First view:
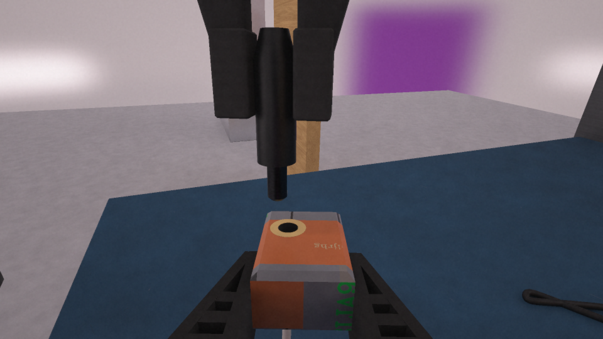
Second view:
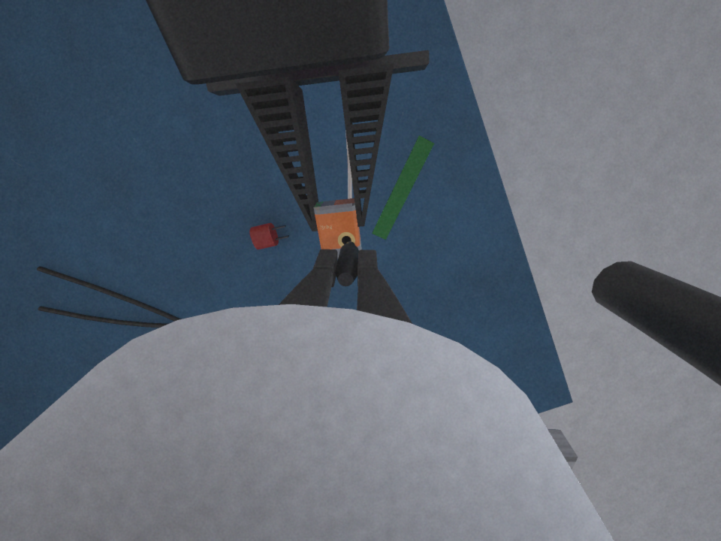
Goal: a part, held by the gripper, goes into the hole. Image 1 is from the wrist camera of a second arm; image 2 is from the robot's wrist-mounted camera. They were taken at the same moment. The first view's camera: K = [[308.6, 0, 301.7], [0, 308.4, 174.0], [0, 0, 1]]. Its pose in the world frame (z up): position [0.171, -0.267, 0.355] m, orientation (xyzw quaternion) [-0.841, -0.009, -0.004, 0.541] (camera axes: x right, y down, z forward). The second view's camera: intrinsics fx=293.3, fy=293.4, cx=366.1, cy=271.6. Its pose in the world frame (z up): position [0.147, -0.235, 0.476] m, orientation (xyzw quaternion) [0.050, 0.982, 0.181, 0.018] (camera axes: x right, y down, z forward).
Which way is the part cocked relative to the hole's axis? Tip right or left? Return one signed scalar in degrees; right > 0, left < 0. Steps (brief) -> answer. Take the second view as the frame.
Tip at (350, 245)
30 mm back along its center line: (347, 266)
If it were straight, that would be at (347, 266)
The difference has a component of 0.0 px left
At about 2.07 px/mm, that's 0.0 / 2.07 = 0.0 mm
Its rear end leans asin(0.0 / 30) = 0° that way
Answer: 0

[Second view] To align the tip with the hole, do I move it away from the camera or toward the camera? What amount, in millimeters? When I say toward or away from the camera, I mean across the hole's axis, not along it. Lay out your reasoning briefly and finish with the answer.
The second view: tip at (350, 245), hole at (346, 240)
The first view: tip at (277, 198), hole at (288, 227)
Let g be the gap along the axis, d the offset away from the second view's camera, and s the offset to the right in the second view
s ≈ 2.8 mm
In the second view it looks 2.3 mm out along the axis: 0.34 g + 0.94 d - 0.02 s = 2.3
In the first view it looks 8.2 mm out along the axis: 0.87 g + 0.46 d + 0.17 s = 8.2
Solving: g = 9.3 mm, d = -0.9 mm
Answer: 0.9 mm away
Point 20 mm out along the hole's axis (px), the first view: (287, 162)
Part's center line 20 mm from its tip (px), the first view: (276, 128)
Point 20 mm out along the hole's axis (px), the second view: (344, 252)
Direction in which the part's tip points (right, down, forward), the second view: [0.00, -0.43, 0.90]
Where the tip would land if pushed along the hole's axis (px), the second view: (351, 239)
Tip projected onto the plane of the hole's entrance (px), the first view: (278, 227)
